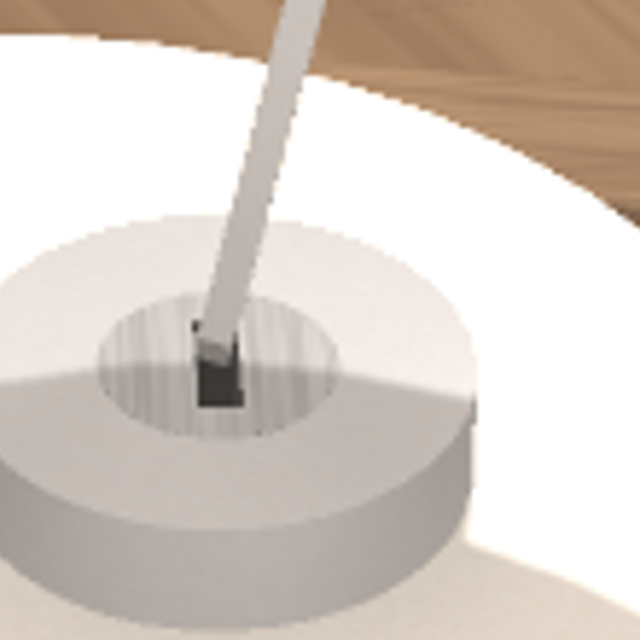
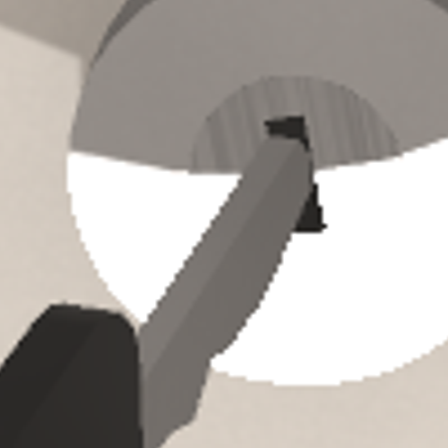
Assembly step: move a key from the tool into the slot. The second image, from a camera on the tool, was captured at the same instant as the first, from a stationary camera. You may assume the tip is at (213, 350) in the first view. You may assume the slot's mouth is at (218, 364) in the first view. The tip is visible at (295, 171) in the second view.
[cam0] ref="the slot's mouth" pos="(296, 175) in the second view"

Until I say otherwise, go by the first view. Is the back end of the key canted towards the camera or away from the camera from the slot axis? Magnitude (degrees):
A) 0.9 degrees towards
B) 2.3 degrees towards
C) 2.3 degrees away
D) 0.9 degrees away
C
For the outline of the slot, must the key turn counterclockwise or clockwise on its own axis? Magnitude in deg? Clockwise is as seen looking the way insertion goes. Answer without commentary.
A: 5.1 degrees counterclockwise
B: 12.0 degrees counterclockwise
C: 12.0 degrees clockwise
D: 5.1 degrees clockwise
B
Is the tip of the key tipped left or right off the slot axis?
Left
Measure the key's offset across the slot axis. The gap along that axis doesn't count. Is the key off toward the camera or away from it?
toward
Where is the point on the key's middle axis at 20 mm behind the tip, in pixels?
(294, 42)
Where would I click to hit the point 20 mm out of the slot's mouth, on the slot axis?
(217, 60)
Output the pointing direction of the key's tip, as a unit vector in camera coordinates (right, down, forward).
[-0.26, 0.77, 0.58]
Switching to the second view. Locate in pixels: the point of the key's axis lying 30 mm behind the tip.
(139, 419)
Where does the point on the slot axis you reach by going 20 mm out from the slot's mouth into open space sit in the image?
(271, 314)
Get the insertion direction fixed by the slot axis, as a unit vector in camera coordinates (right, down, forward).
[0.11, -0.30, 0.95]
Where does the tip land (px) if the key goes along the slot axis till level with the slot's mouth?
(297, 160)
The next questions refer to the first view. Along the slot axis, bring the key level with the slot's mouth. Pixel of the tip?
(213, 375)
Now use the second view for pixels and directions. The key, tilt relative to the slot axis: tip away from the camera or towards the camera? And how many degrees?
Towards, 5.9 degrees
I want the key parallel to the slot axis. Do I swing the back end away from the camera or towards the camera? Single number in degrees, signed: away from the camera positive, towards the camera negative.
-5.9
